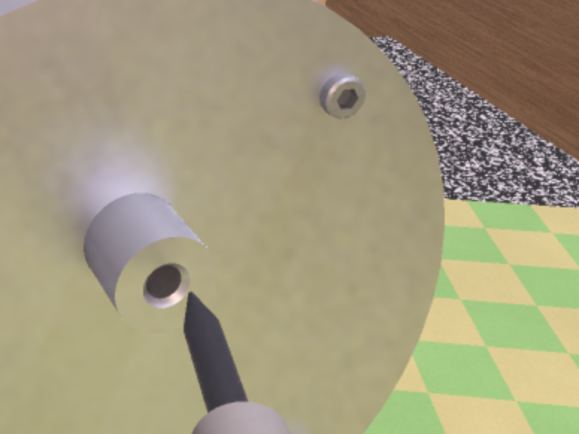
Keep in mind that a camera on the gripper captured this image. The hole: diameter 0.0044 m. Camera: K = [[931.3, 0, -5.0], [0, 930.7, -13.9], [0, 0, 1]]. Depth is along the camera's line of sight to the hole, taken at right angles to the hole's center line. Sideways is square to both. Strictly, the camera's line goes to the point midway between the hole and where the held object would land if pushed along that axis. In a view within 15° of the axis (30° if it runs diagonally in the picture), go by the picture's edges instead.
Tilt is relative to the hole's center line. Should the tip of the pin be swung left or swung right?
It should be swung left.
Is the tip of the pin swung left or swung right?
It's swung right.
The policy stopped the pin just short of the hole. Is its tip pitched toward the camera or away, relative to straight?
Its tip is pitched away from the camera.
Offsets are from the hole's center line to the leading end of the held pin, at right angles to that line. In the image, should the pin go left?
Yes
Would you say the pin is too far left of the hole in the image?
No
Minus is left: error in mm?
1.6 mm
